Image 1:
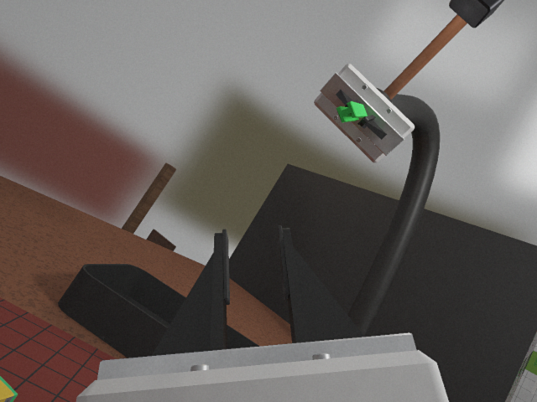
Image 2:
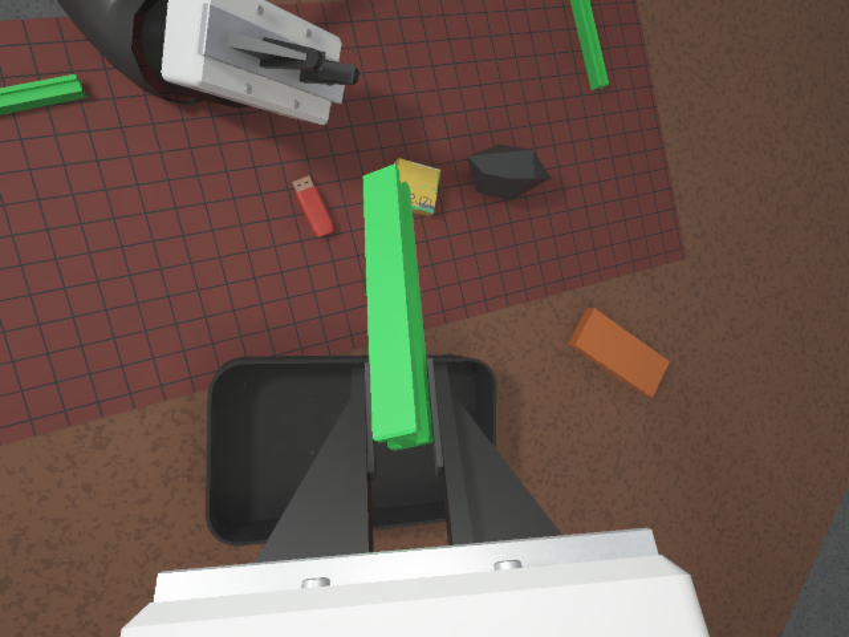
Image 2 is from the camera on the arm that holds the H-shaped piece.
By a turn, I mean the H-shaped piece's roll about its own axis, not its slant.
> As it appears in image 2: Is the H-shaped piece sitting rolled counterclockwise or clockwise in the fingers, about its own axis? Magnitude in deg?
23° counterclockwise
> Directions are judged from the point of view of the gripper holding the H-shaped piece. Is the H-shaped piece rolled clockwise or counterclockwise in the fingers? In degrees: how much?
23° counterclockwise
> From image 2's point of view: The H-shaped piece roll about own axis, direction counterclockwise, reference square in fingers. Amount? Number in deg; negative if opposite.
23
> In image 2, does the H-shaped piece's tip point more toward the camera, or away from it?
Away
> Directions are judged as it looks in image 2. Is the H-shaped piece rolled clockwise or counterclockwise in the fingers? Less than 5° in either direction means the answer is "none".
Counterclockwise
